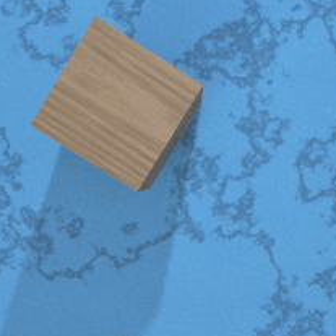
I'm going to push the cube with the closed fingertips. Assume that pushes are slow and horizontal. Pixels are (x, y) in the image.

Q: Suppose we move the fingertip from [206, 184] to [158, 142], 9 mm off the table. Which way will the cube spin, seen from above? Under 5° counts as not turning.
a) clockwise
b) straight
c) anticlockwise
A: b
